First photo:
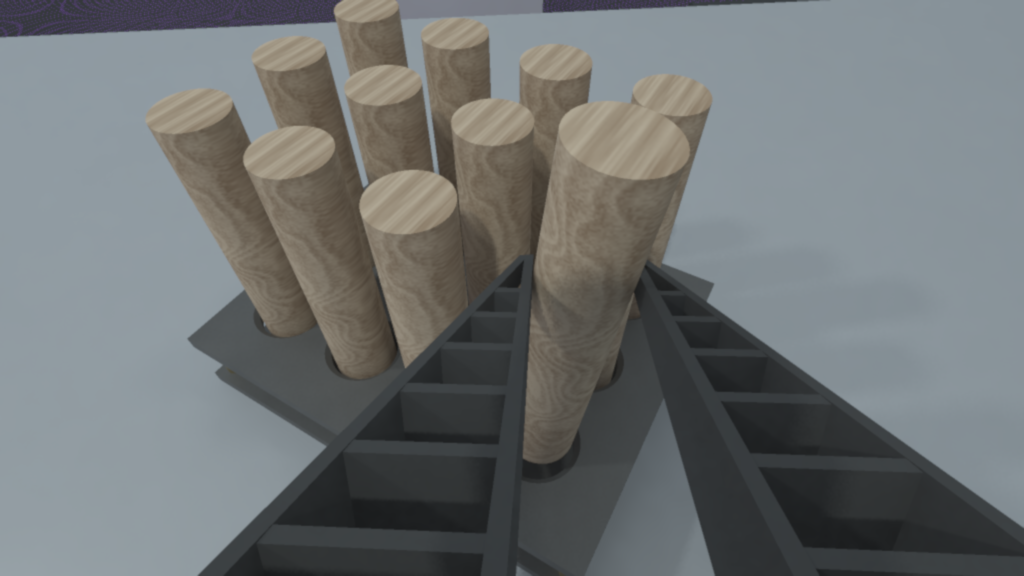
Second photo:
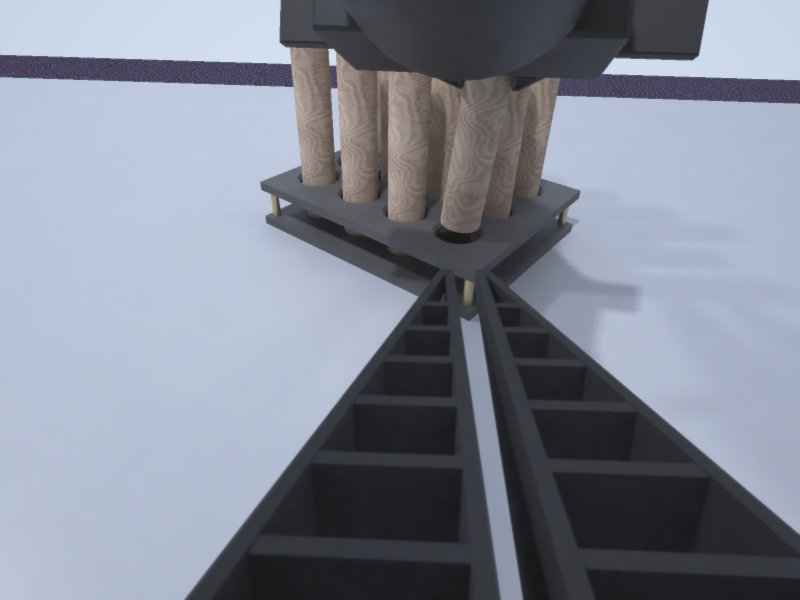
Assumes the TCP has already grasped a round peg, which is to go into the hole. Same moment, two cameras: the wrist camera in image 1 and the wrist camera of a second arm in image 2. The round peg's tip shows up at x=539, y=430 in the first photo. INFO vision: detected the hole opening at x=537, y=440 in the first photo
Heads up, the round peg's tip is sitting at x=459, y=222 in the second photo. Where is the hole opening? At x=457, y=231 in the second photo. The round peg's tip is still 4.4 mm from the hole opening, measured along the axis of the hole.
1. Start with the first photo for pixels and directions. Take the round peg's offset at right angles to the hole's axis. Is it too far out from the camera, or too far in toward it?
Too far out from the camera, 1.2 mm.
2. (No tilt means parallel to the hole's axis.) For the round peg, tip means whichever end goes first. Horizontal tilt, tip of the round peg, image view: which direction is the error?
Left
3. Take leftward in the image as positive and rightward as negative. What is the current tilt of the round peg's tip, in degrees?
5°
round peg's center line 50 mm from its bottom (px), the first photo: x=566, y=339
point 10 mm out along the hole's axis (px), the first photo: x=538, y=426
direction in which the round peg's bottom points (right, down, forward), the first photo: [-0.09, 0.63, 0.77]
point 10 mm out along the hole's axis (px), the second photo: x=459, y=214
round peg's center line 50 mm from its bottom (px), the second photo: x=478, y=130
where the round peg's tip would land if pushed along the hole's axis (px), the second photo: x=459, y=230
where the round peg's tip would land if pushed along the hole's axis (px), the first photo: x=539, y=436
